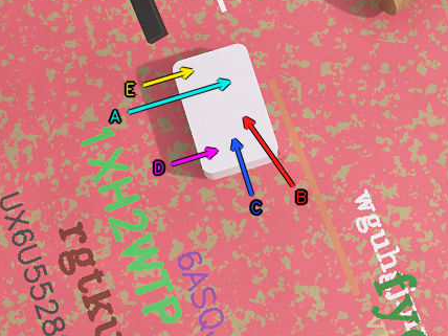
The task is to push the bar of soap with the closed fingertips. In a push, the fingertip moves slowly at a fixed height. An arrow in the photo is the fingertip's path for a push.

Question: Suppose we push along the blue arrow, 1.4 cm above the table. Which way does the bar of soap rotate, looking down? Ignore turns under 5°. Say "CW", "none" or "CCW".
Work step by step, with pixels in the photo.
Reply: The push goes from (251, 194) to (234, 140).
In the photo, it goes mostly up.
The center of mass is at (225, 112).
The push's line passes through the center of mass.
Pushing up, through the center of mass, slides it with almost no turn.
Answer: none
